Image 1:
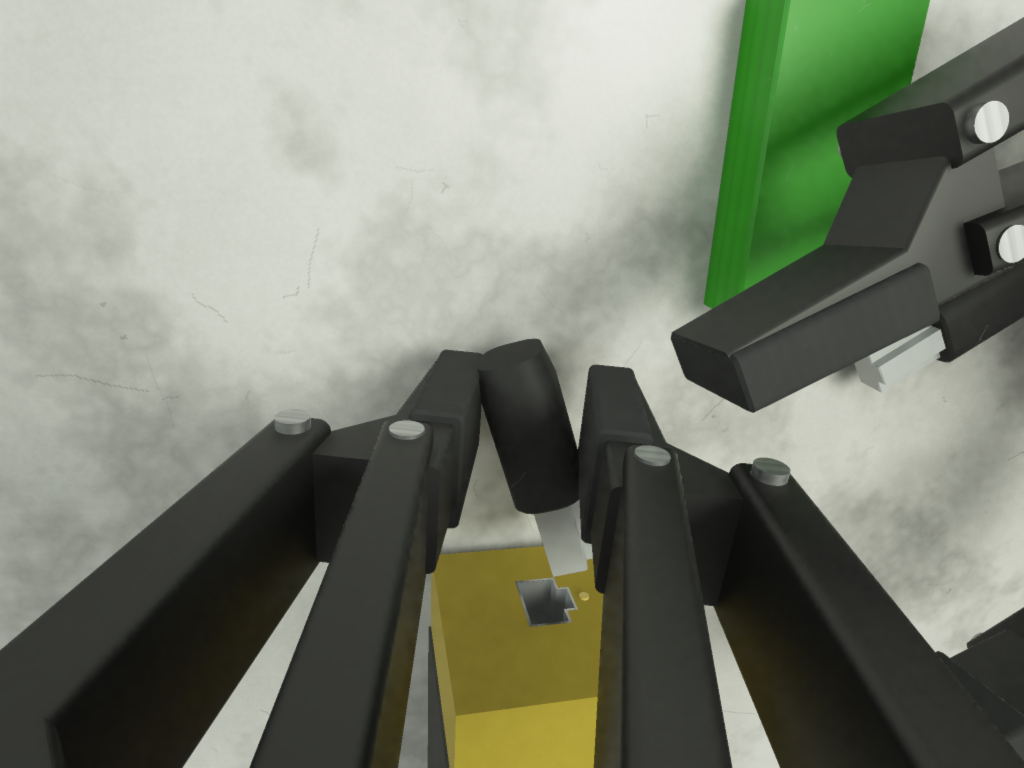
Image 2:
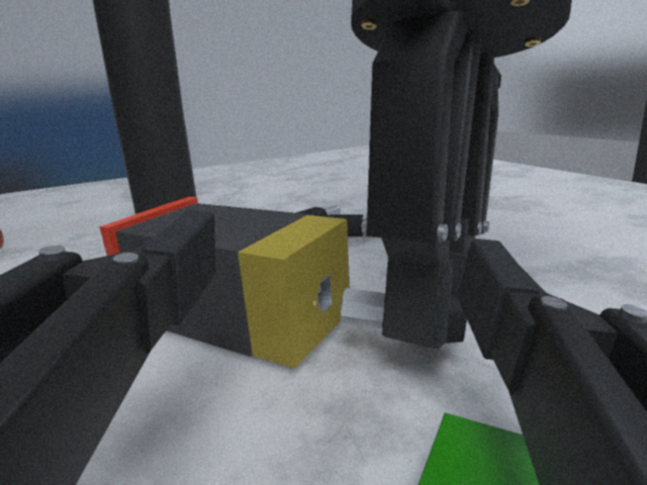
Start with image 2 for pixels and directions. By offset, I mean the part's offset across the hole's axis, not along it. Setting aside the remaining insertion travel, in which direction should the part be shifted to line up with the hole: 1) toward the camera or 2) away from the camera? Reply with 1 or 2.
2

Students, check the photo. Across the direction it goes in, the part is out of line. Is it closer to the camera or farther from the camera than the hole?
Closer

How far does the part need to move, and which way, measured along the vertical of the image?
2.9 mm toward the top

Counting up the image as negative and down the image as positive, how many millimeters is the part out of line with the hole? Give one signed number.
+2.9 mm

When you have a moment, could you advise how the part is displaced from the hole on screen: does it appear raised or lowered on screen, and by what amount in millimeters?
Lowered, 2.9 mm

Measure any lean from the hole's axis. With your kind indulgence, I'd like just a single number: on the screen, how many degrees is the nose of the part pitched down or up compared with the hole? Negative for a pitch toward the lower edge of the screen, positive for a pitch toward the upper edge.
-4°

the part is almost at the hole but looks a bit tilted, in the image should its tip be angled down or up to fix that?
its tip should be angled up.

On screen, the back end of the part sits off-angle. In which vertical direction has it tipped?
Up

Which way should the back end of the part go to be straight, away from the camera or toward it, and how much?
Toward the camera, 19 degrees.

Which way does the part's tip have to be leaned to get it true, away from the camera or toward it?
Away

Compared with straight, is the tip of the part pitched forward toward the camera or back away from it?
The tip is pitched forward toward the camera.
